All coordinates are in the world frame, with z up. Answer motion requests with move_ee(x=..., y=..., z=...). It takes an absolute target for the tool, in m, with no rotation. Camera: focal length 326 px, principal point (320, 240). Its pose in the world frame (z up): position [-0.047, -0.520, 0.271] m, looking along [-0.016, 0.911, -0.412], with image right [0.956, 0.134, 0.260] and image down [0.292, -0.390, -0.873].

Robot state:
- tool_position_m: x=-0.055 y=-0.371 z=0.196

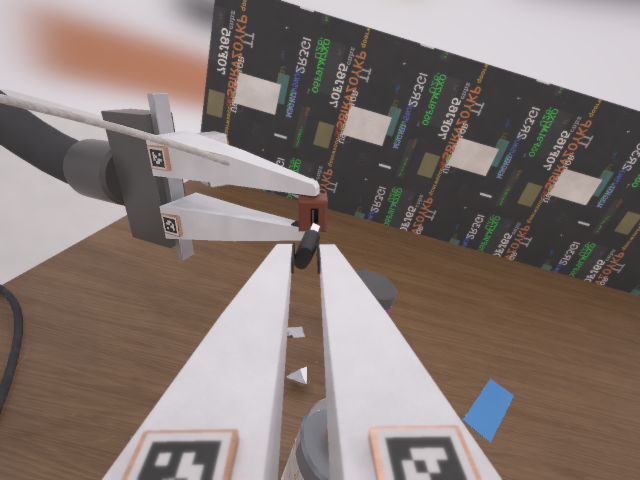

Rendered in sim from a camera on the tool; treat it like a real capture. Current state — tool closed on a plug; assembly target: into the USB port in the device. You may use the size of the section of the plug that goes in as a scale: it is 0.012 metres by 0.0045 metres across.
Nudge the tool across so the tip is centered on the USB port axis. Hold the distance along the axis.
move_ee(x=-0.053, y=-0.371, z=0.196)
